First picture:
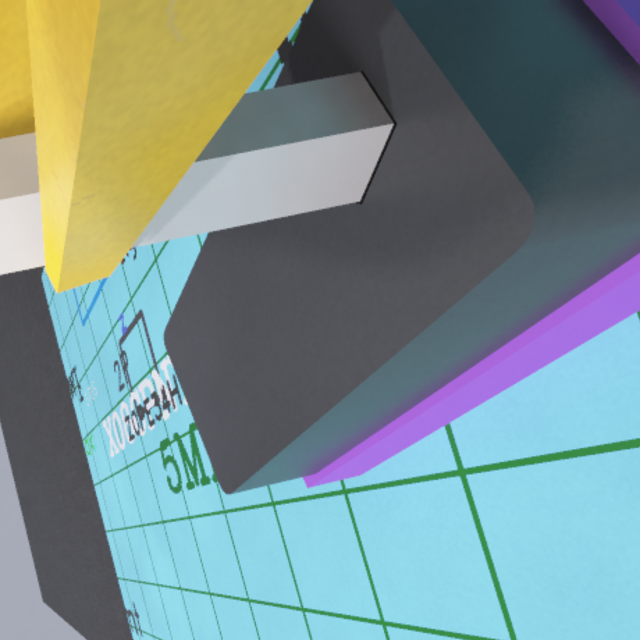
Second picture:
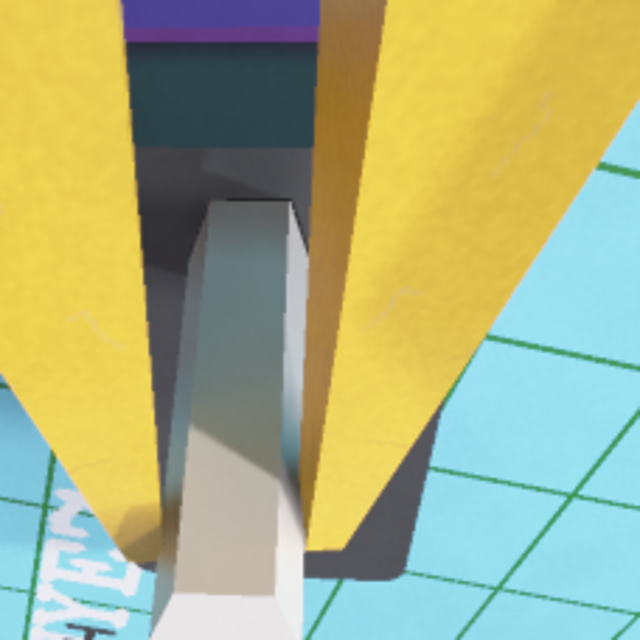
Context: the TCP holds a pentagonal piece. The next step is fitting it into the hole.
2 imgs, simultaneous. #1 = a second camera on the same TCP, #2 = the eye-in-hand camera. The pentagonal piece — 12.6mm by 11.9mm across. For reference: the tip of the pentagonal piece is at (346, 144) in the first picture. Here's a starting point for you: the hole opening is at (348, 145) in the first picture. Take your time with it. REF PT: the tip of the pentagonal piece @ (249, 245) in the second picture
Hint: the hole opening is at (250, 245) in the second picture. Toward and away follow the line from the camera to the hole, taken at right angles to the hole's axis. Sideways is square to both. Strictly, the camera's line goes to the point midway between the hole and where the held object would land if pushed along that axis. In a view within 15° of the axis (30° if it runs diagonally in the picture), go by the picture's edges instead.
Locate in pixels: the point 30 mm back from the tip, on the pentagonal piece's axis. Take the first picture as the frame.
(93, 194)
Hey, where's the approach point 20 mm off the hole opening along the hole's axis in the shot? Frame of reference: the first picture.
(181, 178)
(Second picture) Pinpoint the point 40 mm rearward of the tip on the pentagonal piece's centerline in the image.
(229, 558)
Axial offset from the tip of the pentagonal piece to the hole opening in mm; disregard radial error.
0.2 mm
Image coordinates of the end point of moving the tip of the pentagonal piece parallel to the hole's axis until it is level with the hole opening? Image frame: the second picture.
(249, 244)
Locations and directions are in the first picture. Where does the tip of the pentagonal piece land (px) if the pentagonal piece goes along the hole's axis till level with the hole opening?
(348, 144)
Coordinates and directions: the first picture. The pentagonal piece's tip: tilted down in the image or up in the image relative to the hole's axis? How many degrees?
0°
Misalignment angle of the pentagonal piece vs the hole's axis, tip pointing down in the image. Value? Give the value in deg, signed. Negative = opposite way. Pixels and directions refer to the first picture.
0
